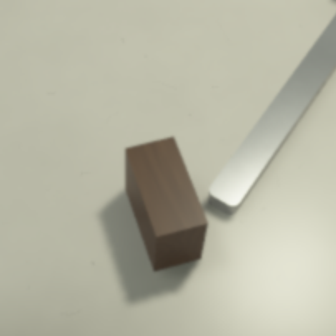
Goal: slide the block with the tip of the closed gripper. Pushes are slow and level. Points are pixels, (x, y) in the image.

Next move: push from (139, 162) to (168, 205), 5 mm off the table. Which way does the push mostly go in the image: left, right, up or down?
down

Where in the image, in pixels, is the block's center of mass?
(163, 204)

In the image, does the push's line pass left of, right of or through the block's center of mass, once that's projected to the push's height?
Right of it

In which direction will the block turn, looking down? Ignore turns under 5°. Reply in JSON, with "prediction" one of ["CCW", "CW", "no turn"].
{"prediction": "CW"}
